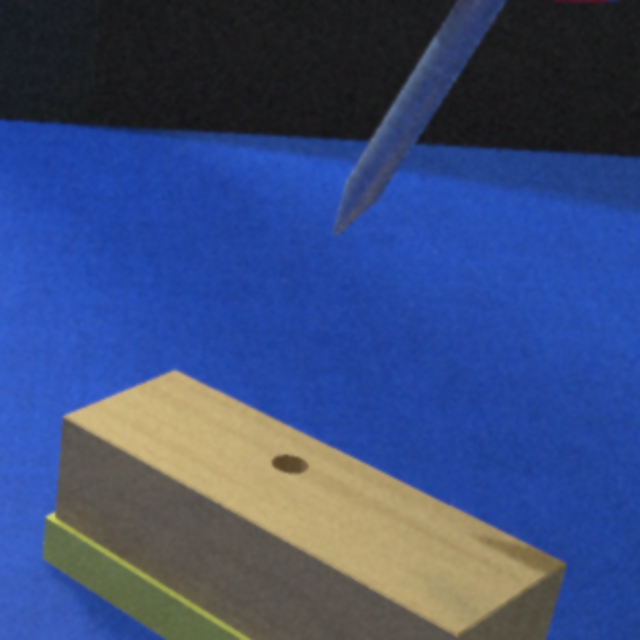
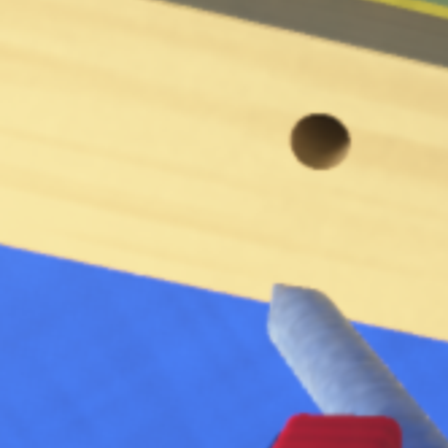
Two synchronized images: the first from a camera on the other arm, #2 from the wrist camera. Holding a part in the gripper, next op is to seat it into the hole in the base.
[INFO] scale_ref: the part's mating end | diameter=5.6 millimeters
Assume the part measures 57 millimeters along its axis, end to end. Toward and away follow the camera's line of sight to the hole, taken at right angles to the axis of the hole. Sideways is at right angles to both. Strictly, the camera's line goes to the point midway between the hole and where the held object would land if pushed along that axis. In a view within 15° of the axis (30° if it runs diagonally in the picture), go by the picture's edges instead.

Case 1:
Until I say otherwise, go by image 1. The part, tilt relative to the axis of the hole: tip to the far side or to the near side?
Far side
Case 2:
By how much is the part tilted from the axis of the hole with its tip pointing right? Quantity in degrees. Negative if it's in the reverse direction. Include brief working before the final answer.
Tip at (334, 234)
30 mm back along its center line: (439, 68)
If it were straight, that would be at (367, 40)
The difference has a component of 75.1 px right
At about 7.23 px/mm, that's 75.1 / 7.23 = 10.4 mm
Its rear end leans asin(10.4 / 30) = 20° that way, so its tip points left
=> -20
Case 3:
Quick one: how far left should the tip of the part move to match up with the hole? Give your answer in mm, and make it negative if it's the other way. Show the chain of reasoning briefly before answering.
Tip at (334, 234), hole at (290, 464)
Gap along the axis ≈ 41.9 mm
Pushed straight in, it lands at (295, 466)
Its miss has a component of 6.0 px right
Scale that way ≈ 6.09 px/mm
Offset = 6.0 / 6.09 = 1.0 mm
=> 1.0
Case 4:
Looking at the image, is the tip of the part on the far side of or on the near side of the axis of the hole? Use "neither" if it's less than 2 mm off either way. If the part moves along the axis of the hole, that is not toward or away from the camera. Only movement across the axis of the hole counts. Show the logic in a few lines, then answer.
Image 1: tip at (334, 234), hole at (290, 464)
Image 2: tip at (276, 287), hole at (320, 141)
Let g be the gap along the axis, d the offset away from image 1's camera, and s the offset to the right in image 1
s ≈ 1.0 mm
In image 1 it looks 36.2 mm out along the axis: 0.87 g + 0.5 d = 36.2
In image 2 it looks 12.5 mm out along the axis: 0.31 g - 0.71 d - 0.63 s = 12.5
Solving: g = 41.8 mm, d = -0.3 mm
=> neither
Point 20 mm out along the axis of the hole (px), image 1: (307, 358)
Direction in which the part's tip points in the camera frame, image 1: [-0.33, 0.70, 0.64]
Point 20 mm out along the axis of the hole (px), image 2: (296, 203)
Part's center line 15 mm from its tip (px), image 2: (325, 350)
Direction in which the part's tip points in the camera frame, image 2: [-0.43, -0.25, 0.87]
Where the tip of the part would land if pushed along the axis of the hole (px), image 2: (330, 141)
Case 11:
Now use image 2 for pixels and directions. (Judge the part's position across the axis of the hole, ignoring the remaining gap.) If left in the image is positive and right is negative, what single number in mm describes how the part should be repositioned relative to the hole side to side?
+1.0 mm
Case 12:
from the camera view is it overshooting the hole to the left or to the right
to the right
